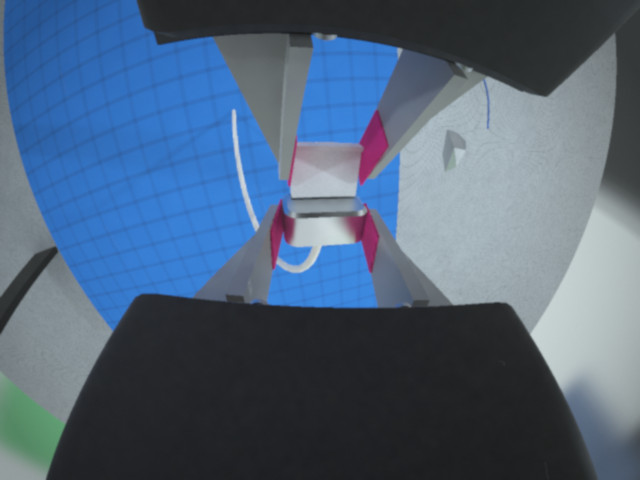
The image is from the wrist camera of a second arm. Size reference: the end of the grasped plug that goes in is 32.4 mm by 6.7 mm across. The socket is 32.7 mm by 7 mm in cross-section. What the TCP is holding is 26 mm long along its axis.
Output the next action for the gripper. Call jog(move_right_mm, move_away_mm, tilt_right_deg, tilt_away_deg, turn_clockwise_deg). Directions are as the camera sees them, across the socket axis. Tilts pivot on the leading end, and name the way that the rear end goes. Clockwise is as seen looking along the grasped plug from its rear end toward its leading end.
jog(0.0, 0.0, 0, 0, 0)

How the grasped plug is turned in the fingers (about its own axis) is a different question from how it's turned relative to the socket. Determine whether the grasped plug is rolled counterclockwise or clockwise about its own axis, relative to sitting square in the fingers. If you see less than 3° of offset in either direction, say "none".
none

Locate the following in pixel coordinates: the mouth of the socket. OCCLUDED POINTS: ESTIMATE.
(322, 196)

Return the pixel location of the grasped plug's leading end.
(323, 194)

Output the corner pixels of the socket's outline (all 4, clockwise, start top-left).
(290, 194), (351, 192), (355, 198), (291, 200)

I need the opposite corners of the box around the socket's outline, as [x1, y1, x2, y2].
[290, 192, 355, 200]

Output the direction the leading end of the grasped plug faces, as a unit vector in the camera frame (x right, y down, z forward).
[-0.06, 0.82, 0.58]

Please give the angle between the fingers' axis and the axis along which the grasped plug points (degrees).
39°

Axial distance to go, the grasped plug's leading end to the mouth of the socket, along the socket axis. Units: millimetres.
1 mm

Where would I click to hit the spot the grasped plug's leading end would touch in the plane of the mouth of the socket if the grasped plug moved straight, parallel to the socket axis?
(322, 196)

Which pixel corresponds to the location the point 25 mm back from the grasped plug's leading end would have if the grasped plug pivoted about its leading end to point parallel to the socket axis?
(326, 146)
